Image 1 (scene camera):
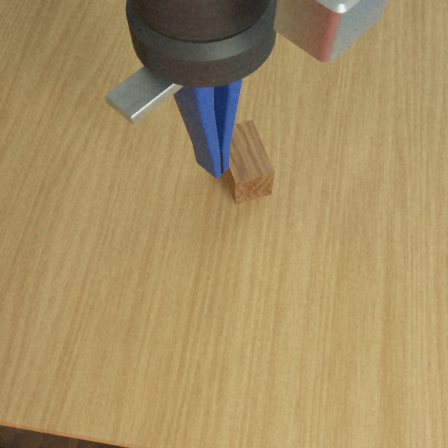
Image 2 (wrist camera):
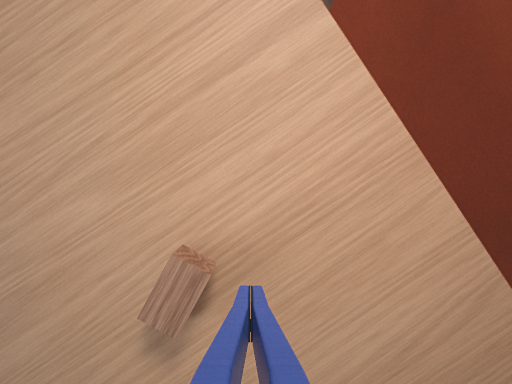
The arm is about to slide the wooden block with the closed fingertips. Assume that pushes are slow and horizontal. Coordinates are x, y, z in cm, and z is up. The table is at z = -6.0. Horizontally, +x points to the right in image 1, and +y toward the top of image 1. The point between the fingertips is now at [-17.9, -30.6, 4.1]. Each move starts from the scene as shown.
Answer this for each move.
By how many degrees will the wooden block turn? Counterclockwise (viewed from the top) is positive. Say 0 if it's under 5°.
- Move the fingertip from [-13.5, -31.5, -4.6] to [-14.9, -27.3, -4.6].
0
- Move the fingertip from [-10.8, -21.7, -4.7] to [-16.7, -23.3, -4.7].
46
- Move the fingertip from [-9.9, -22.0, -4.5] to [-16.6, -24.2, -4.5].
44
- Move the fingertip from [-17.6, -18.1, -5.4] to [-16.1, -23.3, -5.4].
0
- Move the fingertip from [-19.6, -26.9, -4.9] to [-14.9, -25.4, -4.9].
31
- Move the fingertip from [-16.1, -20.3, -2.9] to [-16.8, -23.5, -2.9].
17
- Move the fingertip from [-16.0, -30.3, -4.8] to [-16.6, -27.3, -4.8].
-17
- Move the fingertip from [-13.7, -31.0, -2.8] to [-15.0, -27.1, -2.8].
0
